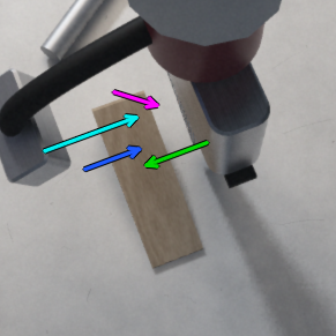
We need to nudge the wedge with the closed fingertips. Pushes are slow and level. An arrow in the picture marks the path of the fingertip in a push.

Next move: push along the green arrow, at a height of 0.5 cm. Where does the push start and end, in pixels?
From (206, 142) to (146, 165)

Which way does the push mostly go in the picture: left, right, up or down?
left

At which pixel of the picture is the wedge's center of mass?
(140, 162)

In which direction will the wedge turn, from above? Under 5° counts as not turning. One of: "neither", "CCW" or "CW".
neither
